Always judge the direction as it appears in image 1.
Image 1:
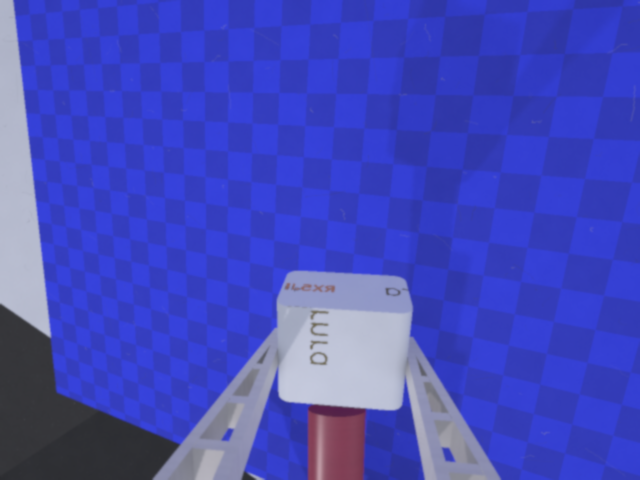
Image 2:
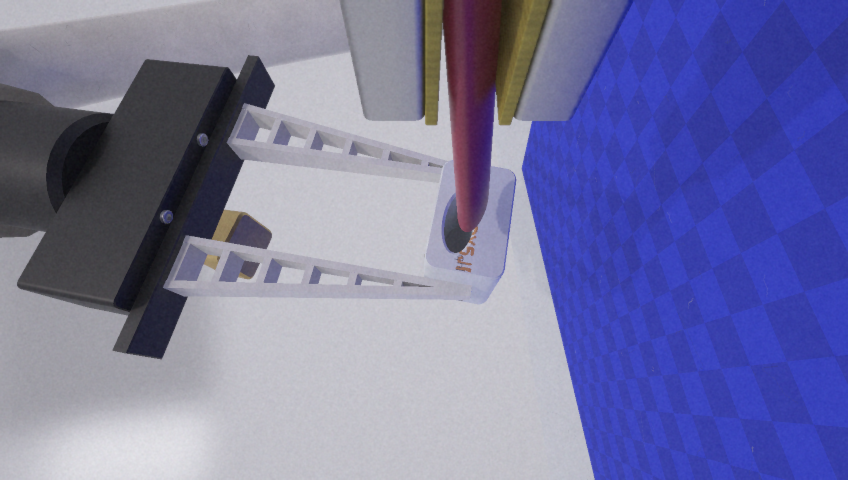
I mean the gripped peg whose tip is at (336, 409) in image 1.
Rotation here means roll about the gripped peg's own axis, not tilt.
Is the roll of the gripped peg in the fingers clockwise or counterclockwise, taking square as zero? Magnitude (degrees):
counterclockwise, 15°
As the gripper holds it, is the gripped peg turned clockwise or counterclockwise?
counterclockwise
